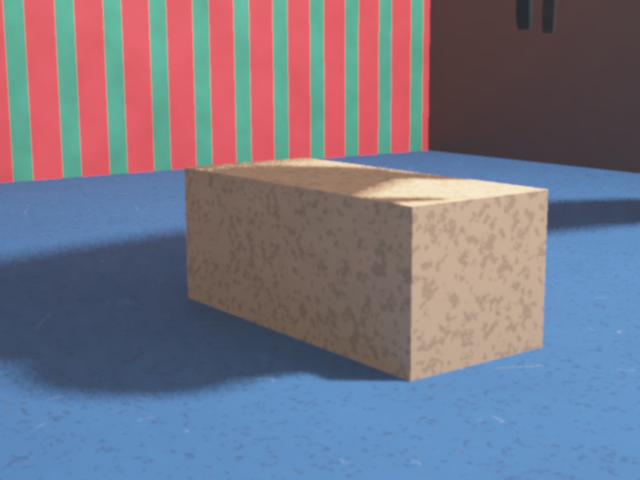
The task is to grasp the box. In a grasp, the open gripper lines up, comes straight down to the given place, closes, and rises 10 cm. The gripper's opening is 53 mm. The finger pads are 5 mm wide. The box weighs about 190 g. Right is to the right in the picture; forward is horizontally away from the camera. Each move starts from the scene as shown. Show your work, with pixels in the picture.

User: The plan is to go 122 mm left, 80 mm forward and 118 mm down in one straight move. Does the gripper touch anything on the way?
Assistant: Path of the gripper's tip: (537, 31) to (241, 284)
Height above the table: 126 mm to 8 mm
After 98 mm, a finger hits the box at (379, 171).
Answer: Yes.

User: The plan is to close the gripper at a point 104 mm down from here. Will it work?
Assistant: Open fingertips: (517, 309) and (538, 280)
Their height above the table: 22 mm
Way in: clear.
The fingers overlap it by 43 mm from their tips.
They meet a corner or a slope.
That's too steep for friction to hold.
Answer: No

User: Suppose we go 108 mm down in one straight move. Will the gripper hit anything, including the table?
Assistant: Path of the gripper's tip: (537, 31) to (528, 304)
Height above the table: 126 mm to 18 mm
Nothing is in the way.
Answer: No
